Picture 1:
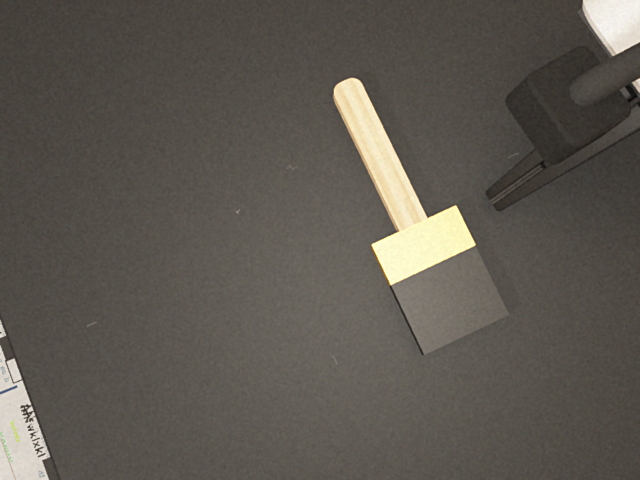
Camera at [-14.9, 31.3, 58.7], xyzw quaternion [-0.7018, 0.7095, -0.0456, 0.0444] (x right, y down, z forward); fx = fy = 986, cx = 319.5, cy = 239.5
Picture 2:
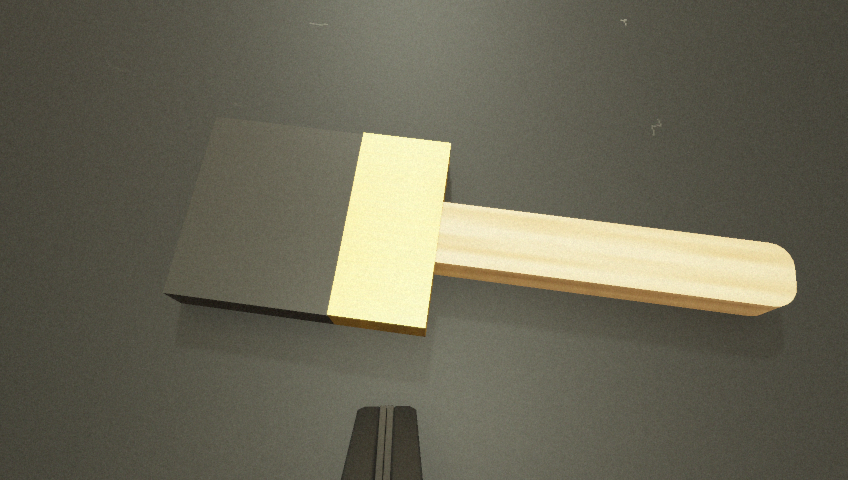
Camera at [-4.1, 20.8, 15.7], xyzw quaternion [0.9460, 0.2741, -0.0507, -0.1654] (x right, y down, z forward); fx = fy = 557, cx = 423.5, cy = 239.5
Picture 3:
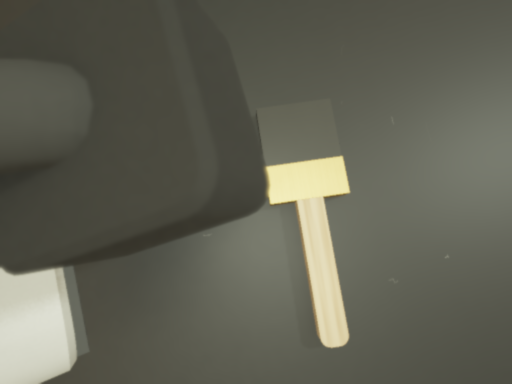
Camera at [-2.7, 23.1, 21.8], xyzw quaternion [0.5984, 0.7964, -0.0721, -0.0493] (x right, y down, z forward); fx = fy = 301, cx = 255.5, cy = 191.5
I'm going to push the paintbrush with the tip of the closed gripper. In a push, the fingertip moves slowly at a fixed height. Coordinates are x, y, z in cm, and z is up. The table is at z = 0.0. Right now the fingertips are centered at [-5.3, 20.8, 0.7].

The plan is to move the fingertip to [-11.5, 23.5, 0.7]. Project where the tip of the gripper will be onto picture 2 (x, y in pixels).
[261, 212]

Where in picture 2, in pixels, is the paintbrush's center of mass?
[418, 235]

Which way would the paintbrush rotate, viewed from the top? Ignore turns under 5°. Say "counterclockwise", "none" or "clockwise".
clockwise

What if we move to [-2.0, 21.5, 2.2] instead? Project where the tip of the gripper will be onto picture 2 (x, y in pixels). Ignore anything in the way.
[523, 466]

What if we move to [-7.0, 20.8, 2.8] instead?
[317, 366]
